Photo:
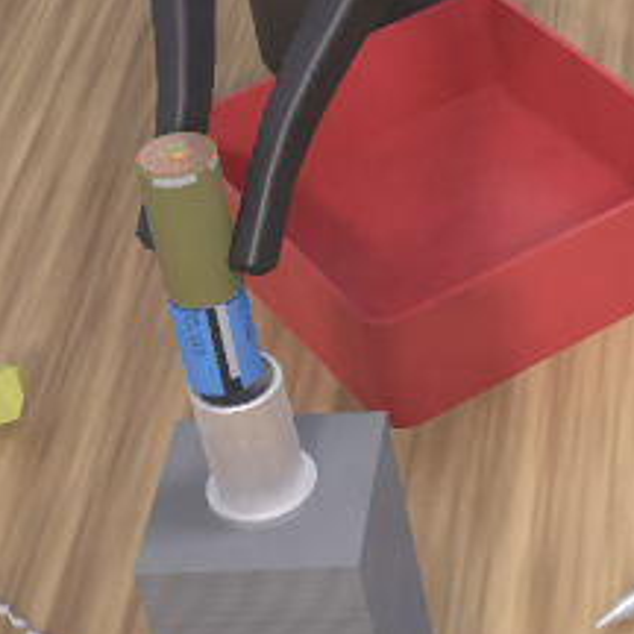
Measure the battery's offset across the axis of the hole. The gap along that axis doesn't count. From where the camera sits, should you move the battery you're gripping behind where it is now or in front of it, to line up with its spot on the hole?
In front

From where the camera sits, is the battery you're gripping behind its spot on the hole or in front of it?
Behind

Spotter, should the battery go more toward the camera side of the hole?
Yes

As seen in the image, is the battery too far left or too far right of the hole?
Too far left

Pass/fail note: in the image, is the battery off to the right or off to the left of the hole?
Off to the left
